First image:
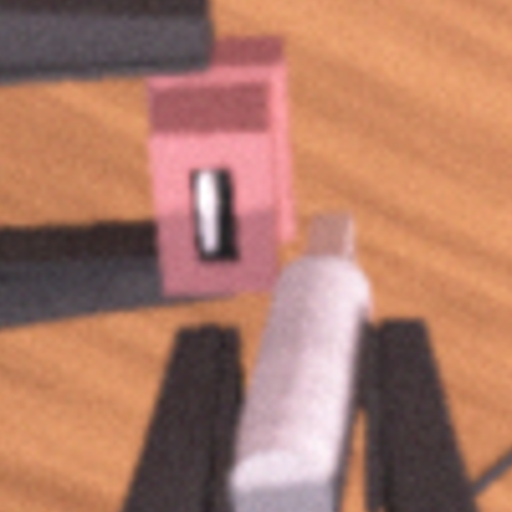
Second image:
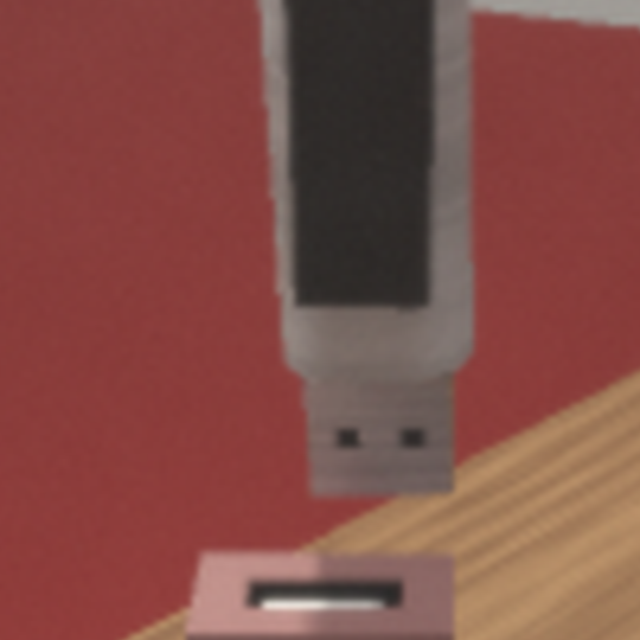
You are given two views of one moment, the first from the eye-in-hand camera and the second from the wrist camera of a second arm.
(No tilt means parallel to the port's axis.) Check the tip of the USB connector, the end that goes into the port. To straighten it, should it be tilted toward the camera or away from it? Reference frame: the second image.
Toward the camera
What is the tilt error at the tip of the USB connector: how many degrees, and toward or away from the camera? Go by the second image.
6° away from the camera
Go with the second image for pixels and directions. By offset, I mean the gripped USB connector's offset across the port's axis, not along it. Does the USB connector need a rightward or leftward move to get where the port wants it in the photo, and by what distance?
Leftward, 5.1 mm
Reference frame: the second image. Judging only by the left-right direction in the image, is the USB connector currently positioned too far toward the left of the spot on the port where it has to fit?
No
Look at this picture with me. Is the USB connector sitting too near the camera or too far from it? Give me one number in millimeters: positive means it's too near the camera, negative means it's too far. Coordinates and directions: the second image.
-13.4 mm
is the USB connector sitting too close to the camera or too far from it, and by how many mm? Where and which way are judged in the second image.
too far from the camera, 13.4 mm
